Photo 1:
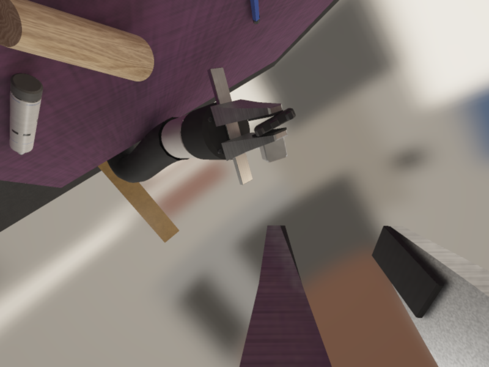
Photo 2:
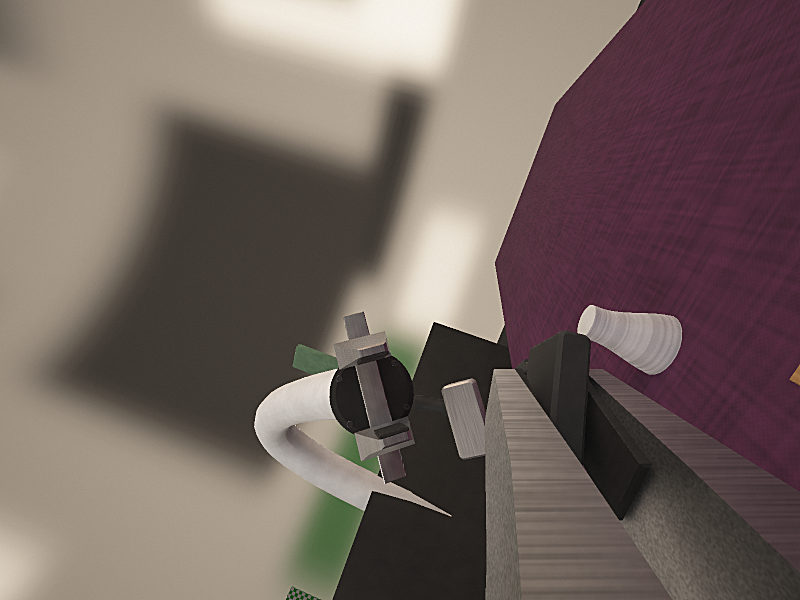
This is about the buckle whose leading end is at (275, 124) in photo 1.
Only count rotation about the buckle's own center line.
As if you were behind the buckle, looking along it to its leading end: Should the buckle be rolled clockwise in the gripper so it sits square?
no
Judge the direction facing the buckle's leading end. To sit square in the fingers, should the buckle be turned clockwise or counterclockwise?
clockwise
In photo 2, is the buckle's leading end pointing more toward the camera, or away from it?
away
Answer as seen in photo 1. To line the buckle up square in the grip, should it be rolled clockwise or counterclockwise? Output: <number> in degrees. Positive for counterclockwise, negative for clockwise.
-14
